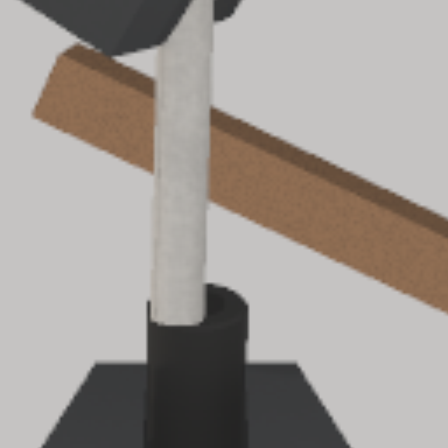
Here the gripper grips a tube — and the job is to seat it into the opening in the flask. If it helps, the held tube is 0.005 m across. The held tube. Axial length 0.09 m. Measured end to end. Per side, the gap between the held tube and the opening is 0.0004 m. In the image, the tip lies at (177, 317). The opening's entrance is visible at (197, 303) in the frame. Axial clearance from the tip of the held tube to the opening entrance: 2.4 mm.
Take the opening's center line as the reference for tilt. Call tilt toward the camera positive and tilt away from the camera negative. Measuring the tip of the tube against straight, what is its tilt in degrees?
+11°
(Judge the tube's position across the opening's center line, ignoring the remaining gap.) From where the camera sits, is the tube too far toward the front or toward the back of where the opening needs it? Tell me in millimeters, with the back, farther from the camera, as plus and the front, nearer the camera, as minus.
-8 mm
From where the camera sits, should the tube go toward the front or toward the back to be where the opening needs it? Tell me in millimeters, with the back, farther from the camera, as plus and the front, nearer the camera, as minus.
+8 mm
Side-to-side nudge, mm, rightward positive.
2 mm
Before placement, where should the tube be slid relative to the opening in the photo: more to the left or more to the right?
It should be slid more to the right.
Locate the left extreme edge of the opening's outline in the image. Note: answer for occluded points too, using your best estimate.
(168, 303)
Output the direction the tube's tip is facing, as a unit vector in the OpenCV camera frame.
[-0.03, 0.96, 0.26]
